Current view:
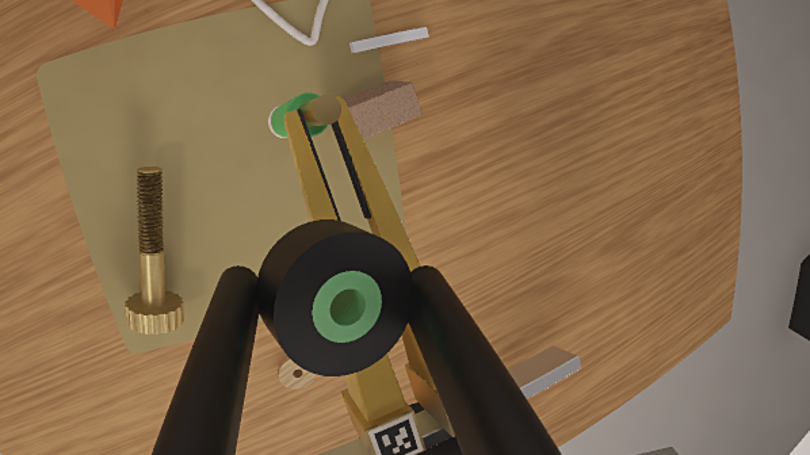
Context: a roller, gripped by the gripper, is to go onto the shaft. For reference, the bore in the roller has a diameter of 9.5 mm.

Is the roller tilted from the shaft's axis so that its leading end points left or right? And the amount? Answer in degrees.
10 degrees left
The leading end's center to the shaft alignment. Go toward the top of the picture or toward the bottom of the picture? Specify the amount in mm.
48 mm up
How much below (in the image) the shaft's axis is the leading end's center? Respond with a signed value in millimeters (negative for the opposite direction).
+48
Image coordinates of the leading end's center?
(321,286)
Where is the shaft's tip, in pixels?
(326,109)
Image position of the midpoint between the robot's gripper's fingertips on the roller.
(332,292)
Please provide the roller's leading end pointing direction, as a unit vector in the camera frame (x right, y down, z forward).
[-0.33, -0.23, 0.92]
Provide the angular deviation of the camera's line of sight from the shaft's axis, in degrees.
13
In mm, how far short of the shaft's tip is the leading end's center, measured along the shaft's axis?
Can't tell exactly when looking along the axis: probably 12 to 27 mm. A side view would settle it.
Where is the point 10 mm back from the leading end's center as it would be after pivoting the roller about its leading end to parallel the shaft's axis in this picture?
(329,297)
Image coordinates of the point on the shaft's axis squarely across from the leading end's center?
(338,106)
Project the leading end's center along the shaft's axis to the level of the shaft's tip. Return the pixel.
(312,272)
